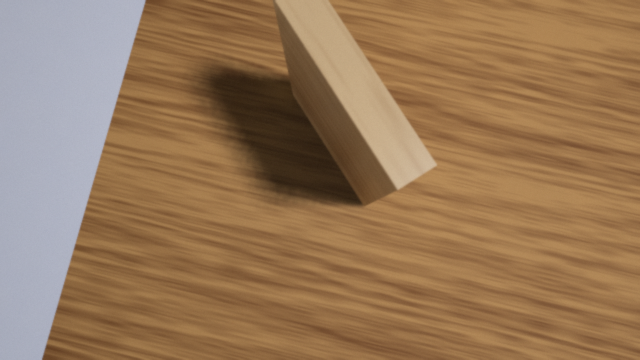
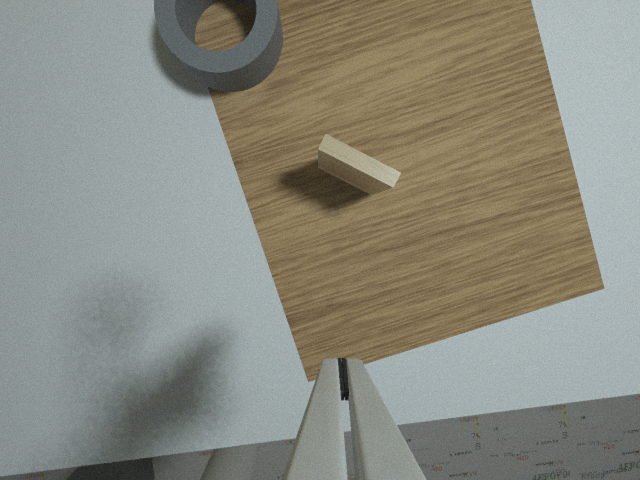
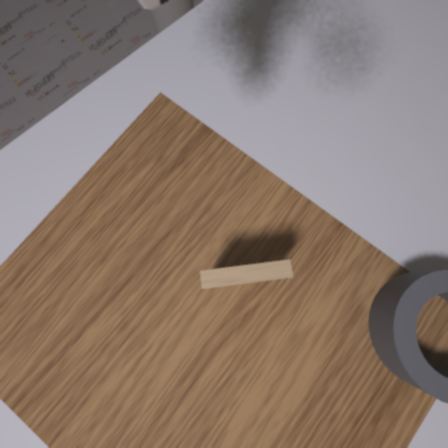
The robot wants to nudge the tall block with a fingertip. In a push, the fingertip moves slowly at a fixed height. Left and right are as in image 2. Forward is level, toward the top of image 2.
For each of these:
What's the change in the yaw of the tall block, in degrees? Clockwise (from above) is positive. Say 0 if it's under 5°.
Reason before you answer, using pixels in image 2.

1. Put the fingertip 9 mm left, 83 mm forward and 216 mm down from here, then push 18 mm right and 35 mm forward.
Center of mass: (352, 169)
Path: (318, 195) to (335, 162)
Looking along the push, its line passes 19 mm left of the center of mass.
Pushing on the left turns it clockwise.
Answer: 20
